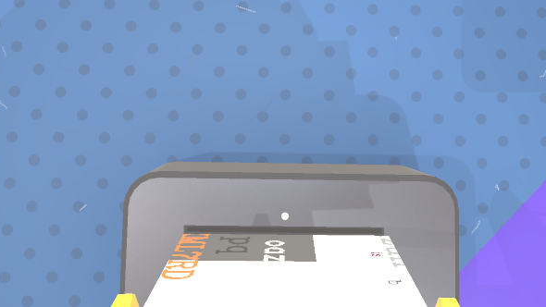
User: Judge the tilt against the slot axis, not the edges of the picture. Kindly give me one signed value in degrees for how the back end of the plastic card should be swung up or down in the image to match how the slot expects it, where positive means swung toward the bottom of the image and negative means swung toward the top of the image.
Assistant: -7°
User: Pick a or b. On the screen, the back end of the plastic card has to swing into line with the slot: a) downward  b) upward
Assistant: b
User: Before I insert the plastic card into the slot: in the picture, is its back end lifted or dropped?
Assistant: Dropped
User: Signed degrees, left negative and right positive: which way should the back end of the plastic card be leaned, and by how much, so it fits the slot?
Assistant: +3°
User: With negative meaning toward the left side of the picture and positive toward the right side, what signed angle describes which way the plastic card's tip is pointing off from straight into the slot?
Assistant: +3°
